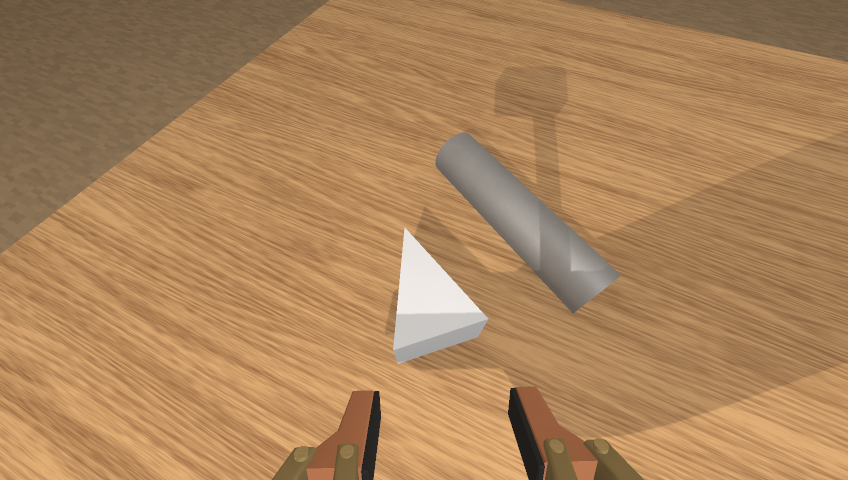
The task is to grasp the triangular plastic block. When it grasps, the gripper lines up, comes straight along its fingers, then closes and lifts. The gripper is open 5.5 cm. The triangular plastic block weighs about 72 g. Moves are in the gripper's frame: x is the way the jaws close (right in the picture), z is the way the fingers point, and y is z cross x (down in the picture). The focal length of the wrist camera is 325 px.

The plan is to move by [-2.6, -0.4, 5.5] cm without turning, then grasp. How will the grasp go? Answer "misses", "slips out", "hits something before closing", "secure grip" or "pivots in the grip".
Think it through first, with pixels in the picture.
Open fingertips: [344, 323] and [439, 321]
Their height above the table: 3.1 cm
Way in: a finger hits the triangular plastic block at [441, 333].
Answer: hits something before closing
